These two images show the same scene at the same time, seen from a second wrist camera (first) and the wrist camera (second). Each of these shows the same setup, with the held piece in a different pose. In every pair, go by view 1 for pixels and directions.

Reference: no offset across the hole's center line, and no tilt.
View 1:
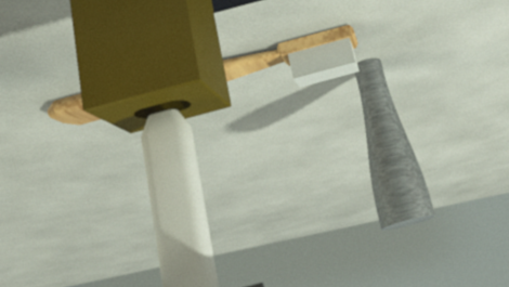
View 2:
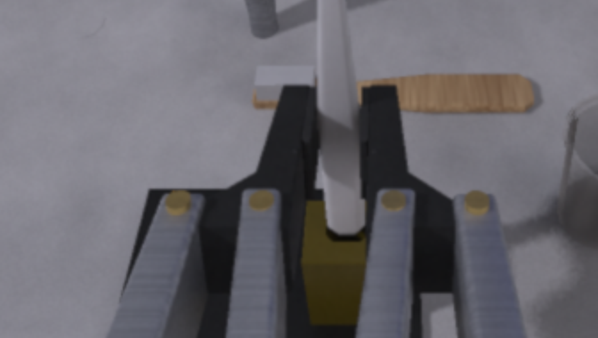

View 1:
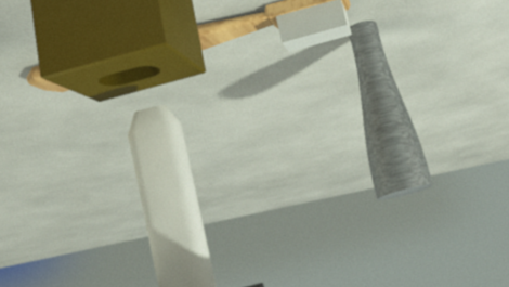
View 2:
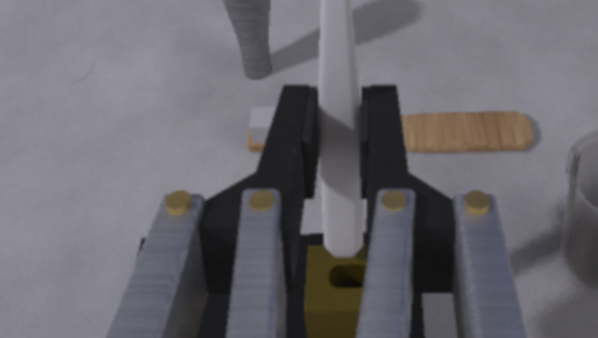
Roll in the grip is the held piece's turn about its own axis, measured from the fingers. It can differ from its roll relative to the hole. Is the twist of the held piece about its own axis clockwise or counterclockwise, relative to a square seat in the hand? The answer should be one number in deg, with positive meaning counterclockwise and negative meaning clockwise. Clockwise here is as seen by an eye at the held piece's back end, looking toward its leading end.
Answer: 0
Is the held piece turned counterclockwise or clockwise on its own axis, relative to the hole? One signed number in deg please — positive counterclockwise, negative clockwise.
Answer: -2
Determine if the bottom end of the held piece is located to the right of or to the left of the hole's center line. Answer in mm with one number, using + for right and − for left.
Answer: 2.6
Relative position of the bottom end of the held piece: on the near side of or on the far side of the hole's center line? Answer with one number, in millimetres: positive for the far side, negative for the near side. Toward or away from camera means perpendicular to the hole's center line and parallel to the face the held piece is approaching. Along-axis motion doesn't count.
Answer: 2.3
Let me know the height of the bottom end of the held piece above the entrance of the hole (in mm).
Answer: 6.3 mm
